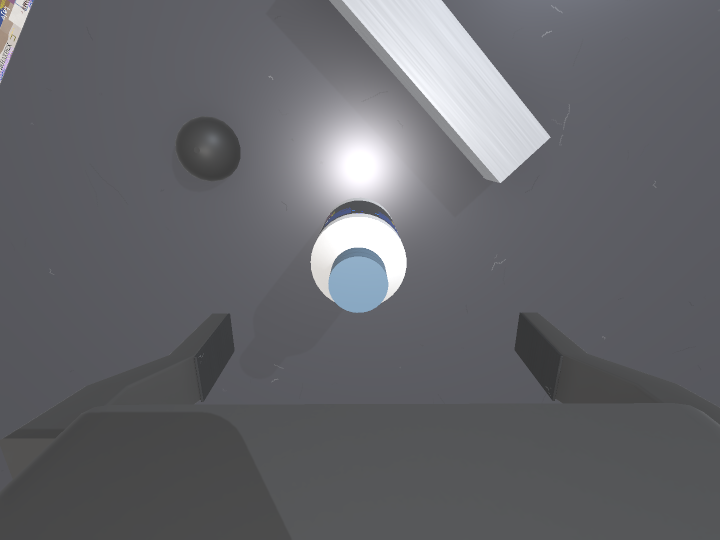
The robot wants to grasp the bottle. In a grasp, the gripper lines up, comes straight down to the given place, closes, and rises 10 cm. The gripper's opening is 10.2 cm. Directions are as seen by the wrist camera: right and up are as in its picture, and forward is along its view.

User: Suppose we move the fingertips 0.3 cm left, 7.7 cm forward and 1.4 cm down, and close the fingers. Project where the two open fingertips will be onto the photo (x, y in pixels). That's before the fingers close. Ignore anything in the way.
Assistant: (272, 334) and (454, 334)

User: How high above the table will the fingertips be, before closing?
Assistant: 8.3 cm

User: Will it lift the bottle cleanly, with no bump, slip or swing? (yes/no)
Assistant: no
